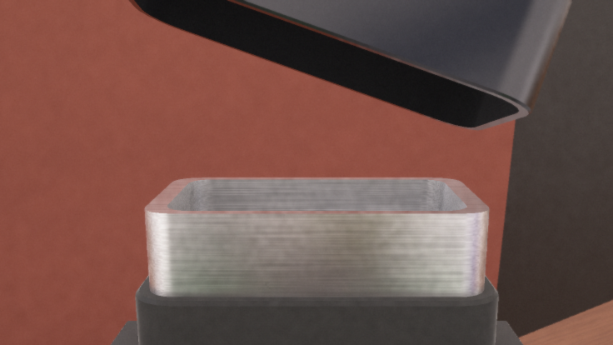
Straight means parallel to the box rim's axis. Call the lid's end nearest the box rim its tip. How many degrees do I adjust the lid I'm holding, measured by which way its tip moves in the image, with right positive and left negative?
18.9°
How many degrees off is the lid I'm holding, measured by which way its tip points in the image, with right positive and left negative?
-18.9°
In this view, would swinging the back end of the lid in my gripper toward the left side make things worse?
No
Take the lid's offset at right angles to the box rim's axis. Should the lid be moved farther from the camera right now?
Yes
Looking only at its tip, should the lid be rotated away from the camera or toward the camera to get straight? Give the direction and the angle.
Away from the camera, 11.2°
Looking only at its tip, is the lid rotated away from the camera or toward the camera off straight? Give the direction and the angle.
Toward the camera, 11.2°
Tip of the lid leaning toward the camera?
Yes
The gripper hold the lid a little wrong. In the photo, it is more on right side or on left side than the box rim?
Left side
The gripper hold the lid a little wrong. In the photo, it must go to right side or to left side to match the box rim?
Right side
